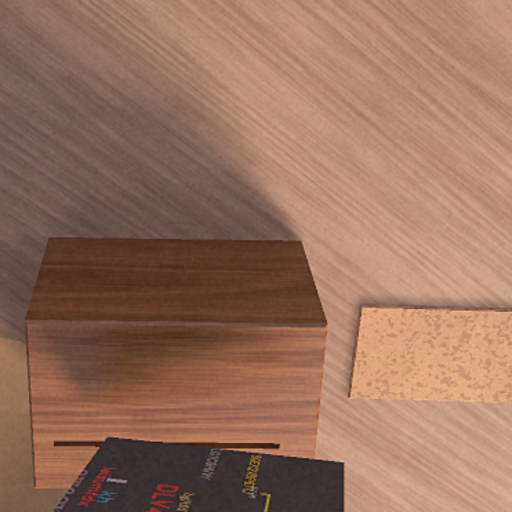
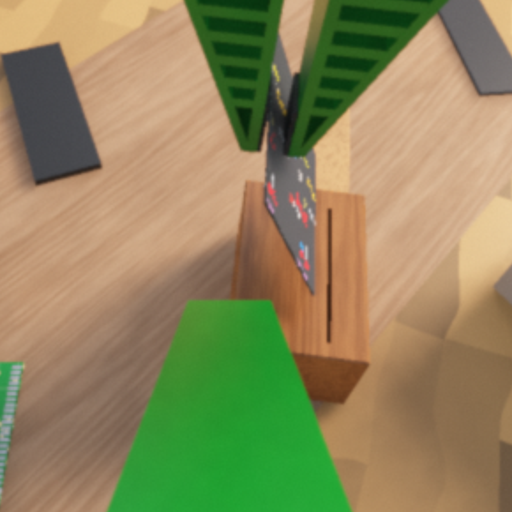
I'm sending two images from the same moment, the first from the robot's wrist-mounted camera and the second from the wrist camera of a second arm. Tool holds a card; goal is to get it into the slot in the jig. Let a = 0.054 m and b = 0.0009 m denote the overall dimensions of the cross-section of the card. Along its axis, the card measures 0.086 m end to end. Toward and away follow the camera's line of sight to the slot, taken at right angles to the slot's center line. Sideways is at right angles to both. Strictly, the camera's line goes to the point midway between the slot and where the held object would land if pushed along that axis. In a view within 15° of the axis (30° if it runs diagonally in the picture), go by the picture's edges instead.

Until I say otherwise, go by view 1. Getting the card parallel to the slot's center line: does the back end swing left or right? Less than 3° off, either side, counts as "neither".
Right

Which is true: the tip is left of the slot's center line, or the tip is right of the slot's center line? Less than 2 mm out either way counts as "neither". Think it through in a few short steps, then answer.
Tip at [222, 450], slot at [166, 444]
Gap along the axis ≈ 11.4 mm
Pushed straight in, it lands at [220, 418]
Its miss has a component of 54.5 px right
Scale that way ≈ 4.16 px/mm
Offset = 54.5 / 4.16 = 13.1 mm
=> Right

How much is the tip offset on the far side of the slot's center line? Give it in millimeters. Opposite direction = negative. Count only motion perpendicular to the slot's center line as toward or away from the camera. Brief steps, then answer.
View 1: tip at [222, 450], slot at [166, 444]
View 2: tip at [314, 222], slot at [329, 270]
Let g be the gap along the axis, d the offset away from view 1's camera, and s the offset to the right in view 1
s ≈ 13.1 mm
In view 1 it looks 1.2 mm out along the axis: 0.63 g + 0.77 d - 0.04 s = 1.2
In view 2 it looks -11.6 mm across the axis (right is positive): 0.93 d - 0.38 s = -11.6
Solving: g = 11.4 mm, d = -7.1 mm
=> -7.1

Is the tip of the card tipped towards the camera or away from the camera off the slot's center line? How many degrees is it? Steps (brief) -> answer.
If it were straight, the card would be seen about 40° from end-on
It's seen about 23° from end-on
Its back end leans 40 - 23 = 17° towards the camera, so its tip points away from the camera
=> Away, 17°

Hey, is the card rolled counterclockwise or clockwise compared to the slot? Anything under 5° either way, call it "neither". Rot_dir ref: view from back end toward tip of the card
neither

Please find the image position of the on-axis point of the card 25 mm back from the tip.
[205, 499]

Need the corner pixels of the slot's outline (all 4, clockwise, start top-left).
[56, 440], [277, 443], [276, 449], [56, 446]

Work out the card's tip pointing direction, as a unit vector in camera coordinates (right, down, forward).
[0.20, -0.08, 0.98]

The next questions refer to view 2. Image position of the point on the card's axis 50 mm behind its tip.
[292, 164]

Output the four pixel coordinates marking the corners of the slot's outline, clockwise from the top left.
[327, 209], [332, 210], [331, 341], [326, 340]

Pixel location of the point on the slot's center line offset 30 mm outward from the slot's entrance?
[346, 228]

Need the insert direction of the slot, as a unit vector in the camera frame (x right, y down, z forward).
[-0.07, 0.63, 0.78]

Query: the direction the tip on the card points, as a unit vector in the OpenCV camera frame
[0.24, 0.46, 0.85]

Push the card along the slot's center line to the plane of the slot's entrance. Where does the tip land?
[309, 238]
